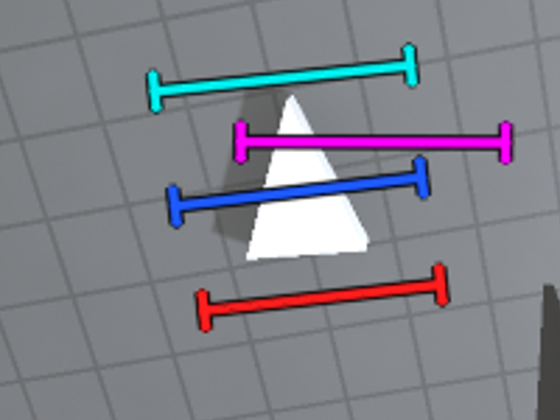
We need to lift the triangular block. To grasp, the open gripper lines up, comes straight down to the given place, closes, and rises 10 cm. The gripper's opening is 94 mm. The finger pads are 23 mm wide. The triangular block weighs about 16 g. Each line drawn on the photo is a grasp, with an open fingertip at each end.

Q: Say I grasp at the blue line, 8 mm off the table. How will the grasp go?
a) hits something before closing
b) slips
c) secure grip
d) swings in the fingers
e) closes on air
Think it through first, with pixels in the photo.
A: Open fingertips: [174, 206] and [421, 177]
Way in: clear.
The fingers overlap it by 5 mm from their tips.
Width at the pads: 35 mm
Once gripped, the pads press on it about 20° from head-on.
Weight: about 16 g
Center of mass: [302, 199], 3 mm horizontally from the middle of where it's gripped
The pads can hold that.
Answer: c
